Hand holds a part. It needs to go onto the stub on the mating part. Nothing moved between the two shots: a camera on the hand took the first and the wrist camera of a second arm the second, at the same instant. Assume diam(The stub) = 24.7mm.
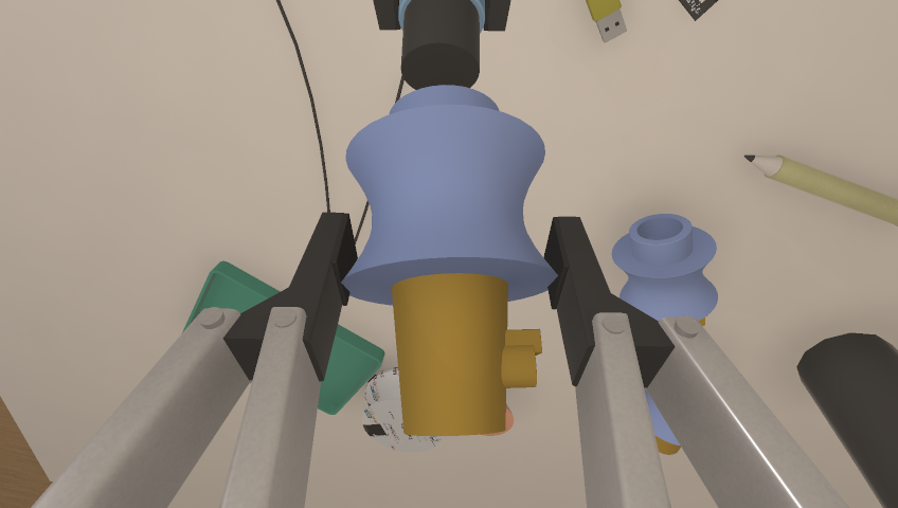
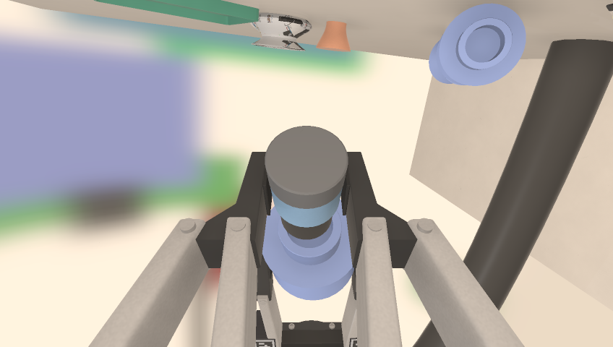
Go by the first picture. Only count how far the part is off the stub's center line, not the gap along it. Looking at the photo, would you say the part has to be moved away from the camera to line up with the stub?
No
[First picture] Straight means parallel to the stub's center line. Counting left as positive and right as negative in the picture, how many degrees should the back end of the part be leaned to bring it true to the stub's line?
3°
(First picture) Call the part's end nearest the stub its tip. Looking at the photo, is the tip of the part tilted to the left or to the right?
To the left.
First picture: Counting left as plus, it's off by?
-2 mm
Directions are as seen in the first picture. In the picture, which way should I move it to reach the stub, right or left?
left
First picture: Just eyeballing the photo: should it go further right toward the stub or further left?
It should go further left.
